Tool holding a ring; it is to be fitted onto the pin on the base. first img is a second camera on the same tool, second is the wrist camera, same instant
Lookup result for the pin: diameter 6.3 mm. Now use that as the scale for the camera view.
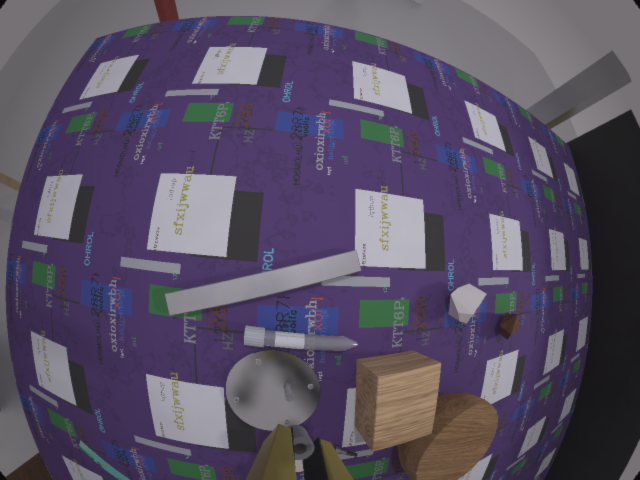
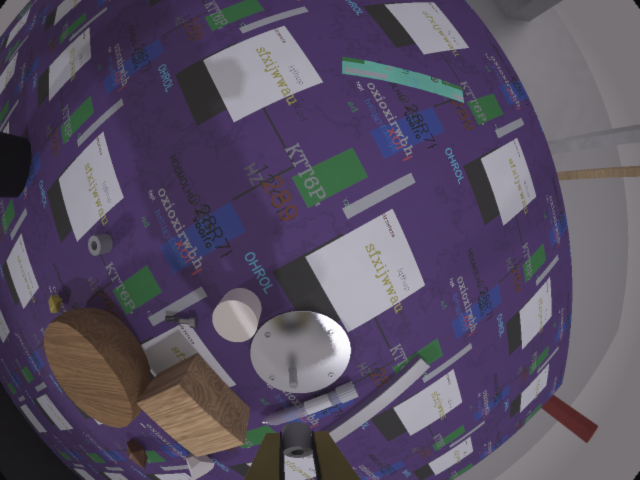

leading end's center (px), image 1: (293, 435)
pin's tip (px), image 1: (289, 397)
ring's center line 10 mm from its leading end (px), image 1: (297, 443)
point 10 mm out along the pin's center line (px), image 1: (291, 404)
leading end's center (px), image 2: (296, 428)
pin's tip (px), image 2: (293, 385)
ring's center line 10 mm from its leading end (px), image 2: (297, 442)
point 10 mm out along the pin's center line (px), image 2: (294, 394)
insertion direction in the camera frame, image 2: [-0.13, -0.10, 0.99]
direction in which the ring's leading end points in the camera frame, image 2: [-0.12, -0.26, 0.96]
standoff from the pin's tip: 45.0 mm
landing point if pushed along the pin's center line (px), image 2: (293, 381)
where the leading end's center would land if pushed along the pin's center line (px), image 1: (287, 401)

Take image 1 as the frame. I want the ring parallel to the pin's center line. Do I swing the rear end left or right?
left

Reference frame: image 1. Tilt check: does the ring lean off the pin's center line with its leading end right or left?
left

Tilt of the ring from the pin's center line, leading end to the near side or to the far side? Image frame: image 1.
far side

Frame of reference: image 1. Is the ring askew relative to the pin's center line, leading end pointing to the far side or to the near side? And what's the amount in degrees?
7° to the far side

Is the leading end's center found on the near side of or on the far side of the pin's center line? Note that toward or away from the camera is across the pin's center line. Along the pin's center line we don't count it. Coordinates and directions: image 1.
far side

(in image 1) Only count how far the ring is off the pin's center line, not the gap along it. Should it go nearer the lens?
Yes

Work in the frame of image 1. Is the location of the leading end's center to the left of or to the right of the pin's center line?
left

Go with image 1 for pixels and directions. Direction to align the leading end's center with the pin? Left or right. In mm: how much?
2.1 mm right
